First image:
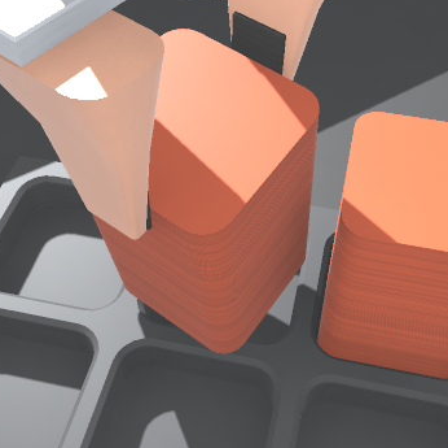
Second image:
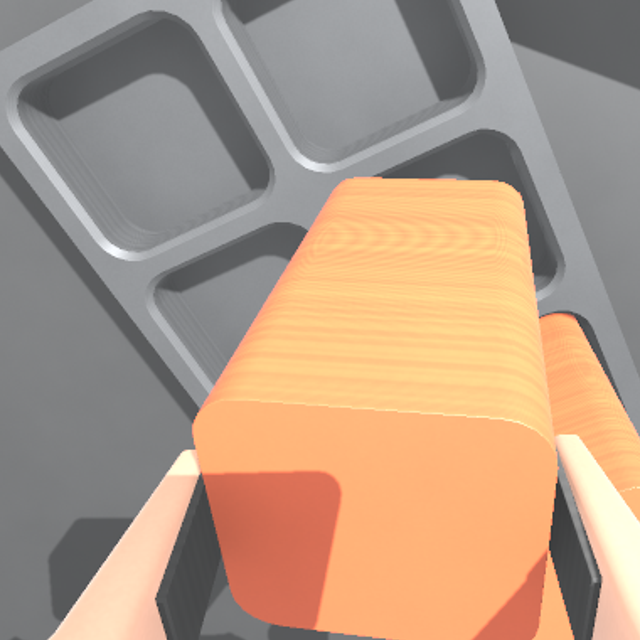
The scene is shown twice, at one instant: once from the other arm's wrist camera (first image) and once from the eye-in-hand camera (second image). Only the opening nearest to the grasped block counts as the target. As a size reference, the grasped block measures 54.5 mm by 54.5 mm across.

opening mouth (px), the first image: (227, 267)
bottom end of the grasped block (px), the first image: (214, 264)
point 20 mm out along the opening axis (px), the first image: (226, 236)
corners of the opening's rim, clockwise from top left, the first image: (177, 201), (309, 224), (285, 344), (135, 315)
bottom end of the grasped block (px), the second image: (425, 265)
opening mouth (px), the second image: (450, 245)
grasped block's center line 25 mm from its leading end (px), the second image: (416, 314)
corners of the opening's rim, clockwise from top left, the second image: (325, 204), (502, 124), (567, 283), (406, 348)
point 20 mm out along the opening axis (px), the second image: (457, 275)
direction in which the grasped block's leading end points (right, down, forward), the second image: [0.13, -0.43, 0.89]
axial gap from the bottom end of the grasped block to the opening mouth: 12 mm
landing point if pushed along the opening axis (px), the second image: (423, 248)
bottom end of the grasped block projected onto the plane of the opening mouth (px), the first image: (215, 282)
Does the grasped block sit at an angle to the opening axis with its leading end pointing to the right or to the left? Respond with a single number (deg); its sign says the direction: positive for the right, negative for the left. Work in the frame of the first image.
3
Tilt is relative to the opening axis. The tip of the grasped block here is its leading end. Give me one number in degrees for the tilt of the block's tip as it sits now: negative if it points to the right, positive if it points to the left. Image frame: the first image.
-3°
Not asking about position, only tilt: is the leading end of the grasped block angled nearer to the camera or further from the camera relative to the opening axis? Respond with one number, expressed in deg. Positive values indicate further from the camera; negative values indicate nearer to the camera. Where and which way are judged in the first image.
9
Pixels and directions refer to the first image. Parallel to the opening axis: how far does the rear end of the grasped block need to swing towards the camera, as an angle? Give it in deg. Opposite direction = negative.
-9
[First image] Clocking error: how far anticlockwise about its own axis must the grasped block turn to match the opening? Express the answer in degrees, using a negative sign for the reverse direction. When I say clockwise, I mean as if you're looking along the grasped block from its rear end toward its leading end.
24
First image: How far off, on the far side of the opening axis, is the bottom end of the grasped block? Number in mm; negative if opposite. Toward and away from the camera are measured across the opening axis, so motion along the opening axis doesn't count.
-7
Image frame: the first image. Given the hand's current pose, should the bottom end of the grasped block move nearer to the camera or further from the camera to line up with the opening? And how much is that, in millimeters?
further, 7 mm
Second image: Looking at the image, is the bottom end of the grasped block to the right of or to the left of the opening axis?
left
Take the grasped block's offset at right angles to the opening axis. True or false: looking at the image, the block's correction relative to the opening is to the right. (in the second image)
True
